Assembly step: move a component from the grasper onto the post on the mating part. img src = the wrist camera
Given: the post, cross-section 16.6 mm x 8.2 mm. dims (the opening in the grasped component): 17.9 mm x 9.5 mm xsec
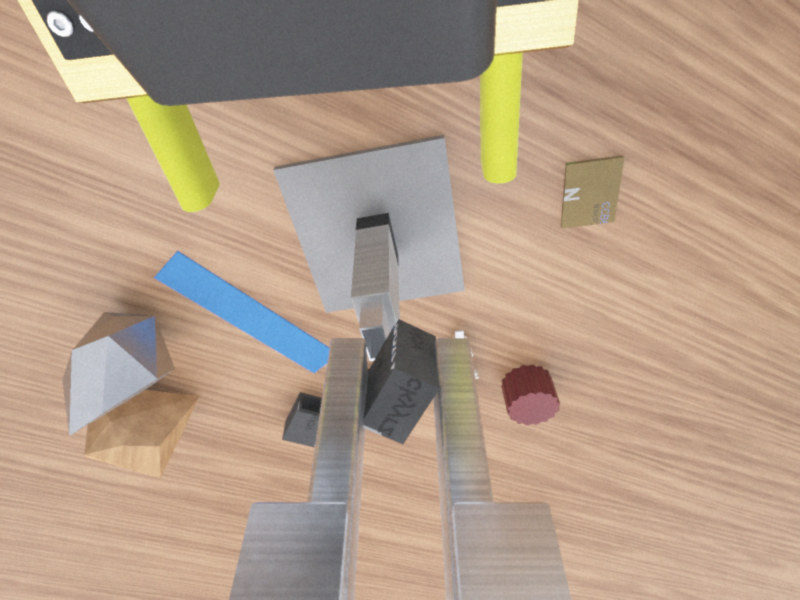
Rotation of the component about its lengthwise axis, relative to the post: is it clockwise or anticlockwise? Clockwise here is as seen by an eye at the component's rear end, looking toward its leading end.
Clockwise
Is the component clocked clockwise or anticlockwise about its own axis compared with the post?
Clockwise
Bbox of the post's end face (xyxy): [359, 325, 391, 361]
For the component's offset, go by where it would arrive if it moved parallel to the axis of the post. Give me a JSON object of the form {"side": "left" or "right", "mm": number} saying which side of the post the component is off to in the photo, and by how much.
{"side": "right", "mm": 9}
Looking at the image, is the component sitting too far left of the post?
No
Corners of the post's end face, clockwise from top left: [359, 328], [382, 325], [391, 357], [369, 361]
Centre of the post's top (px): [376, 343]
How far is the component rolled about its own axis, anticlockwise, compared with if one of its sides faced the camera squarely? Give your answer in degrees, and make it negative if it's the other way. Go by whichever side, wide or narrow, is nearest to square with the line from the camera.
-25
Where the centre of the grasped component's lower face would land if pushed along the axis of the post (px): [401, 340]
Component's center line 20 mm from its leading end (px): [400, 385]
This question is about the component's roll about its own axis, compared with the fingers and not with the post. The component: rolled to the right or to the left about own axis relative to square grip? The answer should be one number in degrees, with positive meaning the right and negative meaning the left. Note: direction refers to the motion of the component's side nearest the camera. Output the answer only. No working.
27
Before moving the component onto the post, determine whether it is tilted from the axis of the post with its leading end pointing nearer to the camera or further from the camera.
Further
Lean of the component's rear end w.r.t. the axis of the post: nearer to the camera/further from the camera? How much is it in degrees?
15 deg nearer
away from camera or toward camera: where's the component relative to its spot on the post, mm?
toward camera, 1 mm
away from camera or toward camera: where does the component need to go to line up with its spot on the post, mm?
away from camera, 1 mm
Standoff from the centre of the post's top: 6 mm
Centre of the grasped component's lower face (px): [401, 352]
